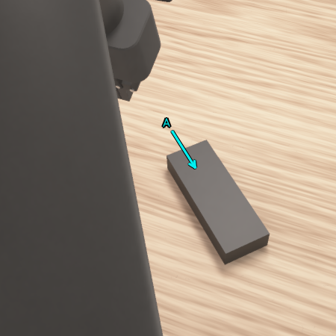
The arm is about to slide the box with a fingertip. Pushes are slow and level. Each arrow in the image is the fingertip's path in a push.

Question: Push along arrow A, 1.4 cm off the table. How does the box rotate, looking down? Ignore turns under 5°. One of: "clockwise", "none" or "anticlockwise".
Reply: none

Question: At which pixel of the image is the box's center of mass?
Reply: [215, 198]

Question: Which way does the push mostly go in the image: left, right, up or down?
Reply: down

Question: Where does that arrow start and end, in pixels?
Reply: From [172, 131] to [195, 167]
